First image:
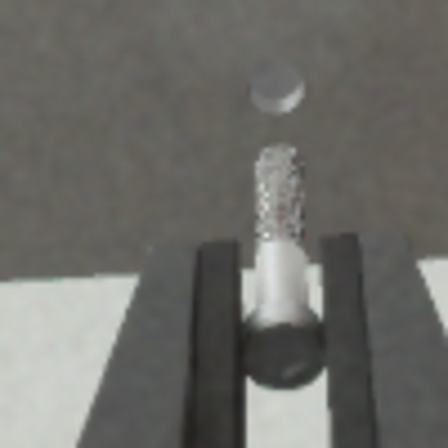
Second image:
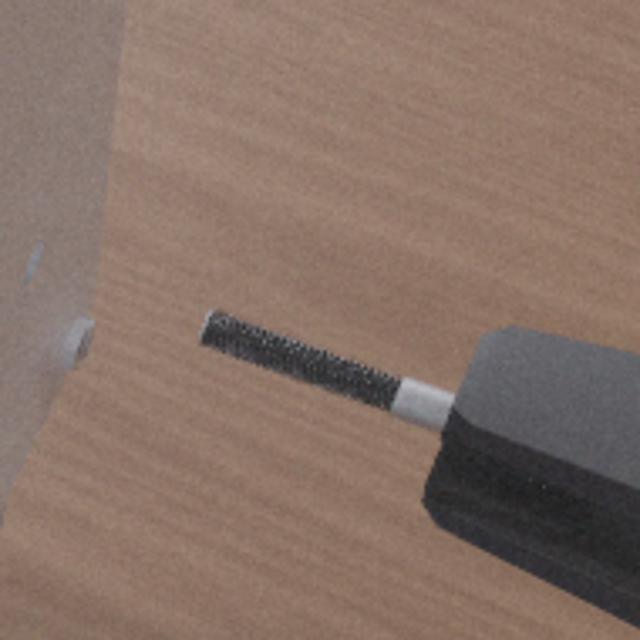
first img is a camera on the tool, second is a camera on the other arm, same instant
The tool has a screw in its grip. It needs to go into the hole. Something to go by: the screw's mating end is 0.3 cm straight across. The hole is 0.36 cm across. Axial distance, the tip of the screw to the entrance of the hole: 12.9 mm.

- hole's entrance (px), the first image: (275, 88)
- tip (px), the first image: (278, 165)
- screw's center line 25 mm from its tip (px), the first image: (283, 351)
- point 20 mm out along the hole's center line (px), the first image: (278, 211)
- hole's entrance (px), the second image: (33, 263)
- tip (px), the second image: (205, 326)
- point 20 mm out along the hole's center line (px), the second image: (303, 360)
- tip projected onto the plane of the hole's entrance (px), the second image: (33, 264)
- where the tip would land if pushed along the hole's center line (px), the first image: (276, 89)
